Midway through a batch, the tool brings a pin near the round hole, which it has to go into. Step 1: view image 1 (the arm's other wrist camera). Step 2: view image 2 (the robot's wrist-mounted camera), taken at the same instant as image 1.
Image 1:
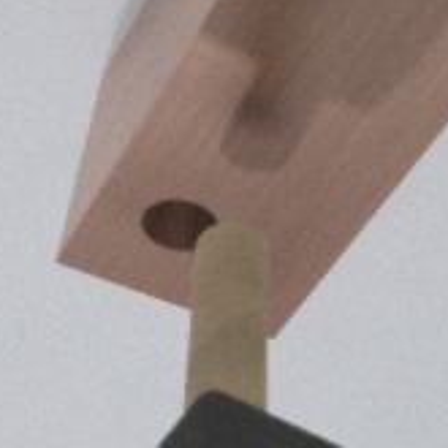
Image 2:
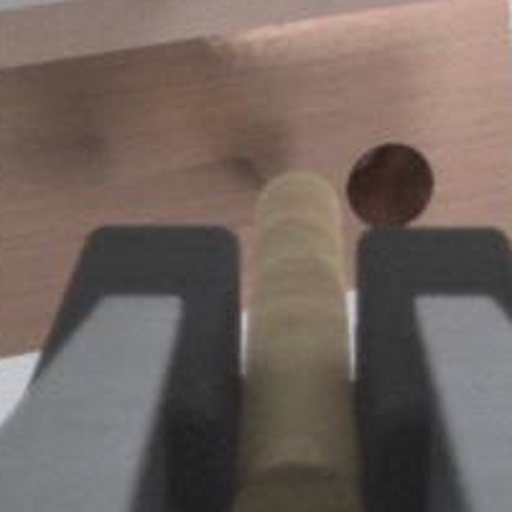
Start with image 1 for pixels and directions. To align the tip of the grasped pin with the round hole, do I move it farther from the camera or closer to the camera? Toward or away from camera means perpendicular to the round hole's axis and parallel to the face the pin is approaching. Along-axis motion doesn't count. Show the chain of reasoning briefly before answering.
Image 1: leading end at (232, 251), round hole at (180, 225)
Image 2: leading end at (298, 211), round hole at (390, 186)
Let g be the gap along the axis, d the offset away from image 1's camera, and s the offset to the right in image 1
s ≈ 5.4 mm
In image 1 it looks 1.5 mm out along the axis: 0.79 g + 0.61 d - 0.01 s = 1.5
In image 2 it looks -6.9 mm across the axis (right is positive): 0.96 d + 0.28 s = -6.9
Solving: g = 8.7 mm, d = -8.8 mm
Answer: farther
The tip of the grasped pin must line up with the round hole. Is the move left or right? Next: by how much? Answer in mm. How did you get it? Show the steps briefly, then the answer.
Leading end at (232, 251), round hole at (180, 225)
Gap along the axis ≈ 8.7 mm
Pushed straight in, it lands at (242, 177)
Its miss has a component of 54.1 px right
Scale that way ≈ 10.08 px/mm
Offset = 54.1 / 10.08 = 5.4 mm
Answer: left, 5.4 mm
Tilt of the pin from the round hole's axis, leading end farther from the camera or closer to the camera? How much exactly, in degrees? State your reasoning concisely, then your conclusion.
If it were straight, the pin would be seen about 53° from end-on
It's seen about 41° from end-on
Its back end leans 53 - 41 = 12° closer to the camera, so its leading end points farther from the camera
Answer: farther, 12°
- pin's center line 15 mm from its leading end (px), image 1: (226, 375)
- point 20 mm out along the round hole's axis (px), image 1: (148, 406)
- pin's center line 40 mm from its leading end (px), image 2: (297, 466)
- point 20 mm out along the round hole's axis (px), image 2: (460, 264)
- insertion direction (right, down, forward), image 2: [-0.23, -0.27, 0.94]
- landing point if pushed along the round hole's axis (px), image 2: (278, 180)
